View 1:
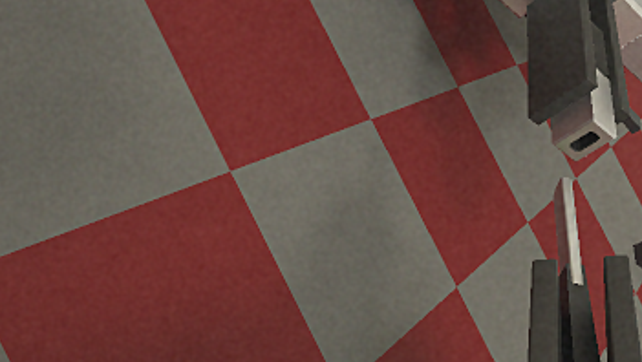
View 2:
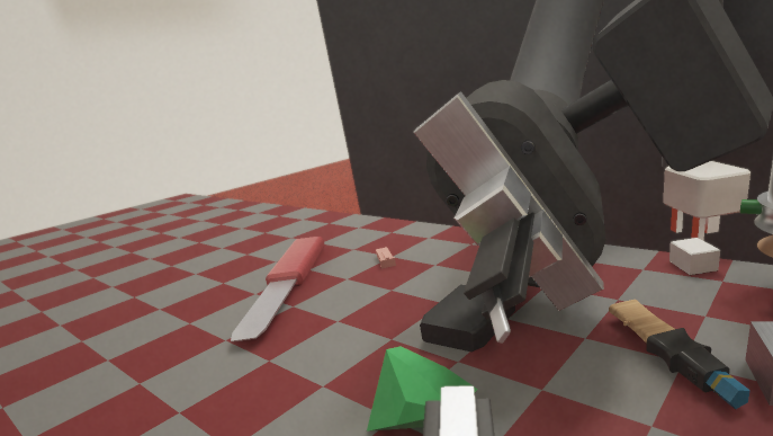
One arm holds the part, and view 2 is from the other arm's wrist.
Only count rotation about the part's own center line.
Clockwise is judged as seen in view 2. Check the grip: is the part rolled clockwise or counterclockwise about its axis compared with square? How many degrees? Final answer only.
counterclockwise, 20°
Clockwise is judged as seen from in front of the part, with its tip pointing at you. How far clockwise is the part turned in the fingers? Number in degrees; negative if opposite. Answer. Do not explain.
-20
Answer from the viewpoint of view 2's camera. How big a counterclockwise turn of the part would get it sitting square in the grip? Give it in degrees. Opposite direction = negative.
-20
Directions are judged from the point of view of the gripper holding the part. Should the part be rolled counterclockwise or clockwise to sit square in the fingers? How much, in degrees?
counterclockwise, 20°
